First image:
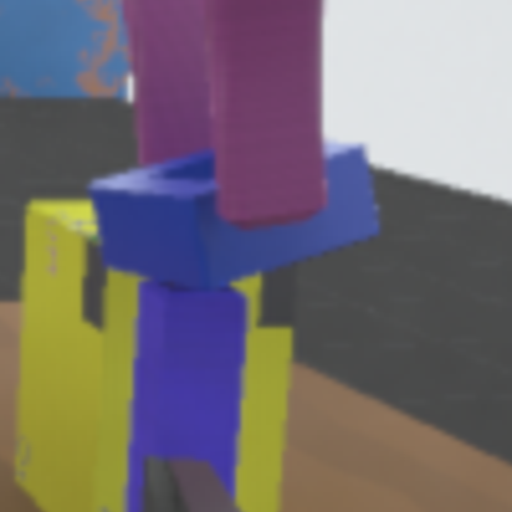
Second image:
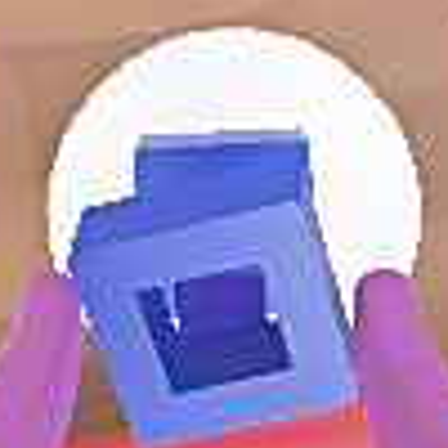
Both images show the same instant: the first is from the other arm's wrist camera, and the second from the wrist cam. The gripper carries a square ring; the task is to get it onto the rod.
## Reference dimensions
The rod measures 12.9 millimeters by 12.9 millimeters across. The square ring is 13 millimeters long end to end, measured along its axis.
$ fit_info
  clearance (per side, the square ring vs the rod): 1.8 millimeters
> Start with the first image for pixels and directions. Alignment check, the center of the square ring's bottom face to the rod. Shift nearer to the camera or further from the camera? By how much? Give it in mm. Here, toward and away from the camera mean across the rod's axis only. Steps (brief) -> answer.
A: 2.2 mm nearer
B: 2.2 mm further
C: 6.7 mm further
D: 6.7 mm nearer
The first image: leading end at [237, 251], rod at [193, 283]
The second image: leading end at [219, 278], rod at [221, 313]
Let g be the gap along the axis, d the offset away from the first image's camera, and s the offset to the right in the first image
s ≈ 6.1 mm
In the first image it looks 5.2 mm out along the axis: 0.98 g + 0.2 d = 5.2
In the second image it looks -0.5 mm across the axis (right is positive): -0.97 d + 0.26 s = -0.5
Solving: g = 4.9 mm, d = 2.2 mm
Answer: A
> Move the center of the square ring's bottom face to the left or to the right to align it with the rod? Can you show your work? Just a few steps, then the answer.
Leading end at [237, 251], rod at [193, 283]
Gap along the axis ≈ 4.9 mm
Pushed straight on, it lands at [234, 283]
Its miss has a component of 40.9 px to the right
Scale that way ≈ 6.72 px/mm
Offset = 40.9 / 6.72 = 6.1 mm
Answer: Left
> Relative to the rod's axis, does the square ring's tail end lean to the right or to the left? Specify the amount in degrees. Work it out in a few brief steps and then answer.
Leading end at [237, 251]
10 mm back along its center line: [225, 187]
If it were straight, that would be at [242, 185]
The difference has a component of 16.3 px to the left
At about 6.81 px/mm, that's 16.3 / 6.81 = 2.4 mm
Its tail end leans asin(2.4 / 10) = 14° that way, so its leading end points to the right
Answer: Left, 14°
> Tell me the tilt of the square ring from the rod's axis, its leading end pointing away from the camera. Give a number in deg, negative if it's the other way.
3
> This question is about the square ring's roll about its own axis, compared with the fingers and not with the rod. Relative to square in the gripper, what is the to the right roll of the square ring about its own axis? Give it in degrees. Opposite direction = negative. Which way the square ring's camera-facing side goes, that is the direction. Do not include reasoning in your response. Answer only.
16
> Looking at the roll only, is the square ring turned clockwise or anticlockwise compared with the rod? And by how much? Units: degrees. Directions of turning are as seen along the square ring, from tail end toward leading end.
Anticlockwise, 13°
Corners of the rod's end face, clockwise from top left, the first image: [148, 275], [215, 275], [240, 290], [171, 291]
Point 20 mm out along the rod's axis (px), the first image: [202, 150]
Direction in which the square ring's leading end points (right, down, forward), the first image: [0.20, 0.96, 0.21]
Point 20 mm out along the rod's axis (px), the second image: [219, 360]
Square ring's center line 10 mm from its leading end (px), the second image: [216, 317]
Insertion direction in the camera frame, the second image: [0.02, -0.30, 0.95]
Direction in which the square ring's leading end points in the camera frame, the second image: [0.05, -0.52, 0.85]
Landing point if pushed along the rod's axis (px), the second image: [220, 268]
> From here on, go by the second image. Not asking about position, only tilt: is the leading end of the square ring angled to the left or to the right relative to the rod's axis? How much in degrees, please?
Right, 1°
